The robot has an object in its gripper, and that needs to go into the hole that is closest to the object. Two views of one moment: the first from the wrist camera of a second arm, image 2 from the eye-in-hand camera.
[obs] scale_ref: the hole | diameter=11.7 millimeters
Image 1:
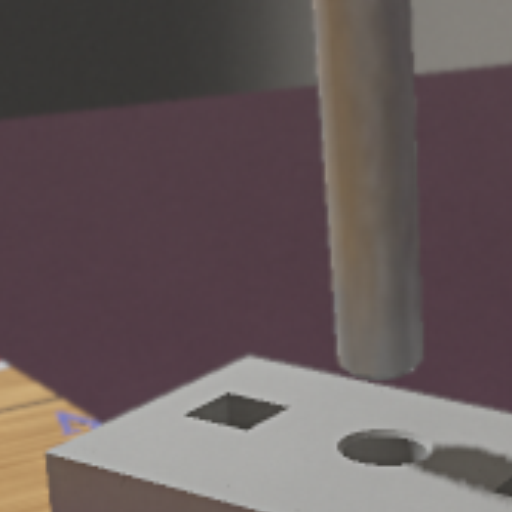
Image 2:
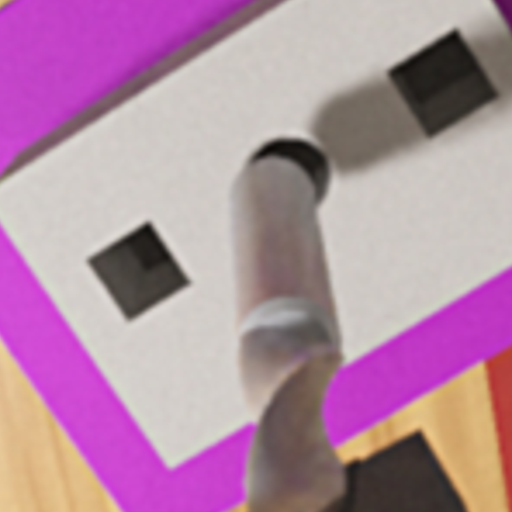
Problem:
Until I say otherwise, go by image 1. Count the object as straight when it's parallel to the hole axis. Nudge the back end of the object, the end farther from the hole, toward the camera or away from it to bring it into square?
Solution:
Away from it
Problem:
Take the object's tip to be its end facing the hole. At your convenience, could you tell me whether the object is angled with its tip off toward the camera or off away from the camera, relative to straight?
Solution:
Away
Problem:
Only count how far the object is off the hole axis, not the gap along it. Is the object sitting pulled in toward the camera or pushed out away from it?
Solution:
Pushed out away from the camera, 1.9 mm.
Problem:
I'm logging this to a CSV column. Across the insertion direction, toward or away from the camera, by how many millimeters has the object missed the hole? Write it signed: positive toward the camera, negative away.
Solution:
-1.9
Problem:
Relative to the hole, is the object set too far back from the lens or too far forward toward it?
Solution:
Too far back from the lens, 1.9 mm.
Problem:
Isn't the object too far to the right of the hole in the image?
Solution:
No
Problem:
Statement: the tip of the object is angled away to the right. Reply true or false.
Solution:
true
